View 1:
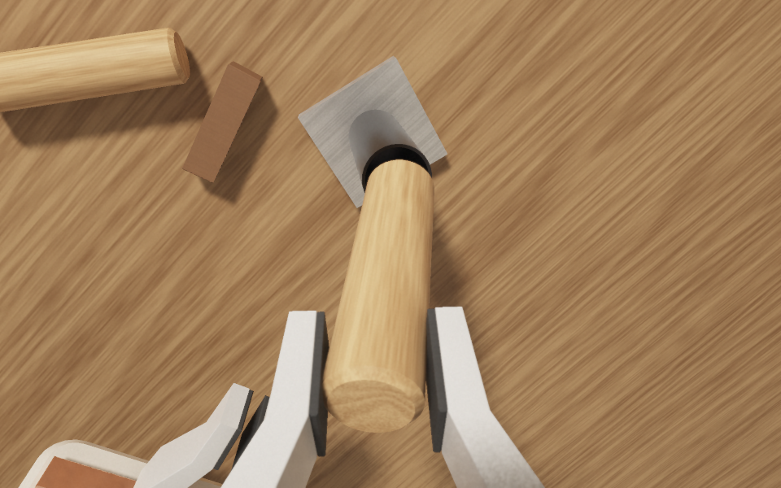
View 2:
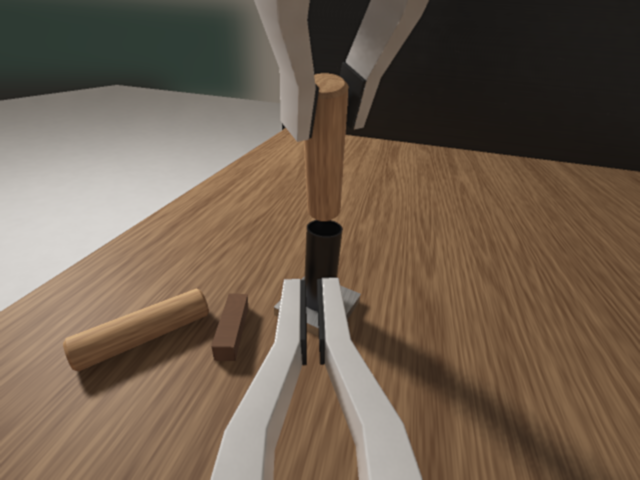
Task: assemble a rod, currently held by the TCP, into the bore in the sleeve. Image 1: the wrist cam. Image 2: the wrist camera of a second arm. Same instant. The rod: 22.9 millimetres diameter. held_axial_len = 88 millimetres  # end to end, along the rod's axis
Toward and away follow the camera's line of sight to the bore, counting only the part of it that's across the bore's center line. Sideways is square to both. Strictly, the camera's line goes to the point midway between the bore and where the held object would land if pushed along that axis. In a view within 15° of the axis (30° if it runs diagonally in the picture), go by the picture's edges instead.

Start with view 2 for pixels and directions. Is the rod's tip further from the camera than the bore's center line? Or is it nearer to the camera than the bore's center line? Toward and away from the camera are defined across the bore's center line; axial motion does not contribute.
further
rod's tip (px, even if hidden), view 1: (401, 186)
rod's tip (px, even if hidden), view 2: (324, 210)
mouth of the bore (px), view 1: (397, 179)
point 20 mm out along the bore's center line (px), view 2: (326, 202)

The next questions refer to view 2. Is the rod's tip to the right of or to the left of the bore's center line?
left
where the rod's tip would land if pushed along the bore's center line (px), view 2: (322, 227)
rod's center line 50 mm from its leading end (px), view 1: (387, 286)

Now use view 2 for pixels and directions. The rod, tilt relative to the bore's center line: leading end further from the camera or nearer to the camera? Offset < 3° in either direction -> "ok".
further

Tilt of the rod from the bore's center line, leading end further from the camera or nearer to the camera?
further
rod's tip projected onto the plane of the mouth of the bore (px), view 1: (395, 175)
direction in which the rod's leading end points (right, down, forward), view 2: [0.01, 0.62, 0.78]
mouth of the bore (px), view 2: (324, 227)
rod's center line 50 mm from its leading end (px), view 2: (324, 149)
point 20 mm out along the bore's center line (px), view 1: (406, 196)
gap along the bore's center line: 13.2 mm
